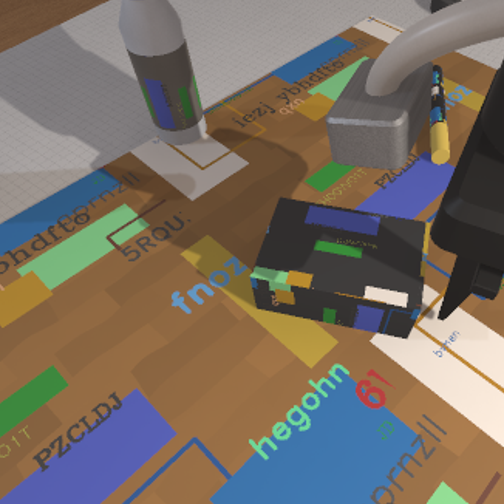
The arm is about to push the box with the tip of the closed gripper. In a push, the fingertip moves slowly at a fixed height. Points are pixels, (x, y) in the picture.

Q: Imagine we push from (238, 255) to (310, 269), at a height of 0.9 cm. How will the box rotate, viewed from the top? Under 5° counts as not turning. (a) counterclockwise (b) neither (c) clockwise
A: b
